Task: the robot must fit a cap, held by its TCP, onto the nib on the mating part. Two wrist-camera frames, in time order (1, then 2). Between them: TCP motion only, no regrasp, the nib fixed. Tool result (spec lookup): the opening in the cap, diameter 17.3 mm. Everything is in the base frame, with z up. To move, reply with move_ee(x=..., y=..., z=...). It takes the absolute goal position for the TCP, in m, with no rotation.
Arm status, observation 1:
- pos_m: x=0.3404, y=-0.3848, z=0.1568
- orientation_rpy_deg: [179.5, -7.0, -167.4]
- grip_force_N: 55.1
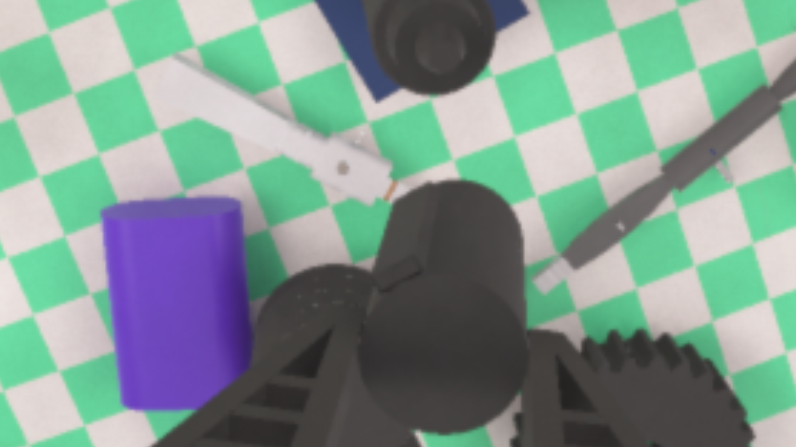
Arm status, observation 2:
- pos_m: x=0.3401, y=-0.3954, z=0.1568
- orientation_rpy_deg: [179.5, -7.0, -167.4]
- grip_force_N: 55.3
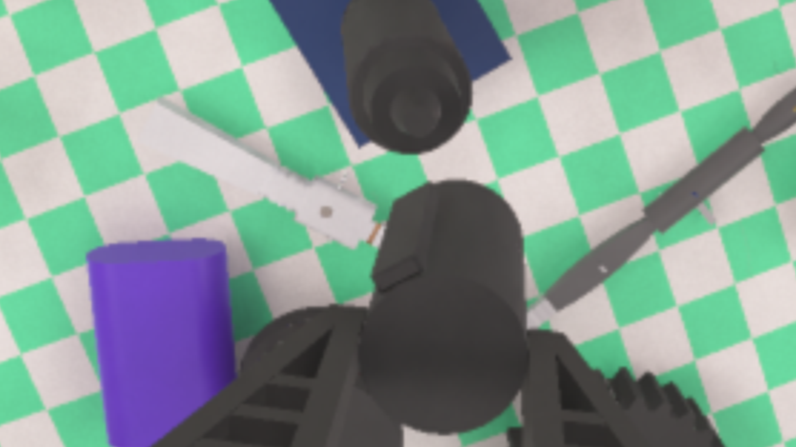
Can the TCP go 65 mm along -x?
move_ee(x=0.2751, y=-0.3954, z=0.1568)
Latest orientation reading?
[179.5, -7.0, -167.4]
